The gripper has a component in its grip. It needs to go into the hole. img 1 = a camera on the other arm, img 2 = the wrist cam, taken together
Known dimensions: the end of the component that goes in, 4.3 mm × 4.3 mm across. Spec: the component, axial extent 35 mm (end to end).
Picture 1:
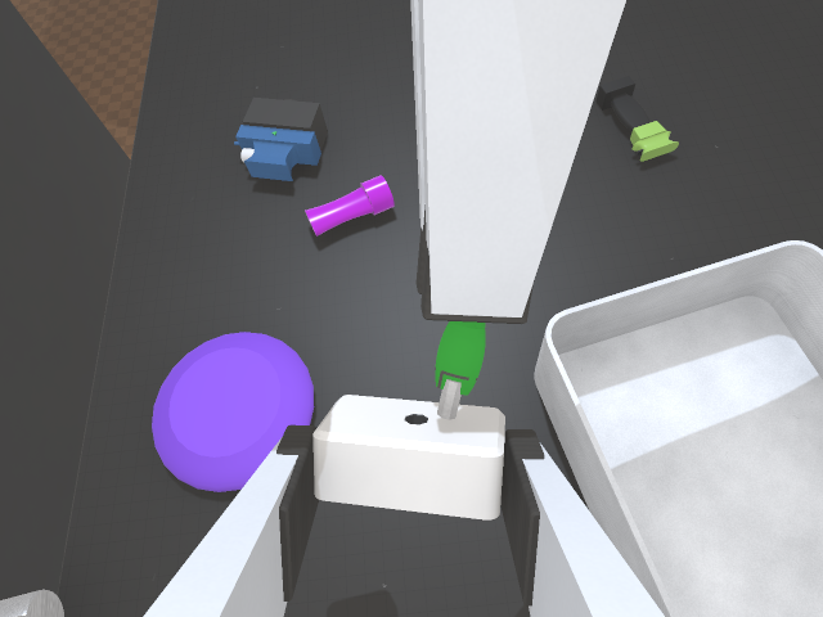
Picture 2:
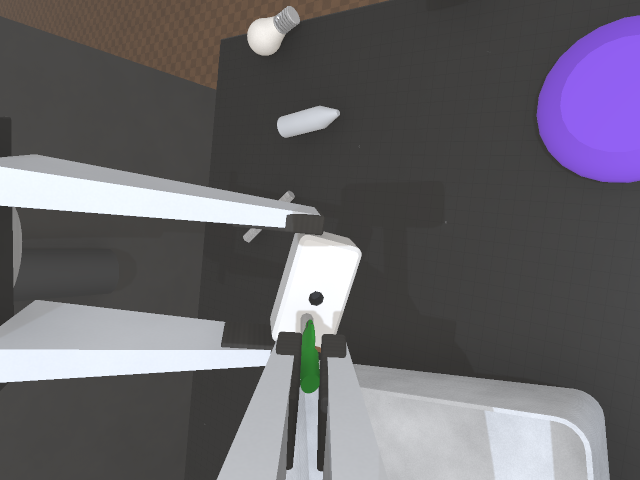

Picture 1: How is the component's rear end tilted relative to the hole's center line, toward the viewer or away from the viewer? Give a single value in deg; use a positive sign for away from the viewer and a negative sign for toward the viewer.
-4

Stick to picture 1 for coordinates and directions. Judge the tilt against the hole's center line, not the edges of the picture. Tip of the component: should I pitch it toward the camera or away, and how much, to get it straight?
Toward, 4°

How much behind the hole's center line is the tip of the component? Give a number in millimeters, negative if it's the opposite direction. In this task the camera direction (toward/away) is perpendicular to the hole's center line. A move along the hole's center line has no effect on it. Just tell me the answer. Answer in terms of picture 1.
-2.7

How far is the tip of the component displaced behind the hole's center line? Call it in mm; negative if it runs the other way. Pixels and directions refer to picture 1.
-2.7

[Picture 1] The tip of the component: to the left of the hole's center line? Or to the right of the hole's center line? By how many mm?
Right, 6.9 mm

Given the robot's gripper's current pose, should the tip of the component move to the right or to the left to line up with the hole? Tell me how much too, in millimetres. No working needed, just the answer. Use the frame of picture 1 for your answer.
Left, 6.9 mm

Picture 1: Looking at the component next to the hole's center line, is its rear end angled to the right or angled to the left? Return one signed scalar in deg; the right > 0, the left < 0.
10
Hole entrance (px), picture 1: (416, 419)
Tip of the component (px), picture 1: (446, 414)
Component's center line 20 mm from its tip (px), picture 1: (465, 334)
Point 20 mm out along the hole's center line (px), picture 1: (418, 337)
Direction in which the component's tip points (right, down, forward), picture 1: [-0.18, 0.93, 0.32]
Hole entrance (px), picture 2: (316, 298)
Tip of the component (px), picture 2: (306, 318)
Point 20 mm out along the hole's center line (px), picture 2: (324, 320)
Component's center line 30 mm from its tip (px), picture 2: (309, 372)
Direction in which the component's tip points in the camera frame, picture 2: [-0.06, -0.38, 0.92]
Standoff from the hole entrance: 2.7 mm
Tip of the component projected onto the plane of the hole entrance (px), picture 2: (305, 315)
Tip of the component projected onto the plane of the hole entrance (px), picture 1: (446, 425)

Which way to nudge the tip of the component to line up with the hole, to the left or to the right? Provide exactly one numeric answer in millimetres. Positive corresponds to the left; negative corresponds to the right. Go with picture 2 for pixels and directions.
-5.6
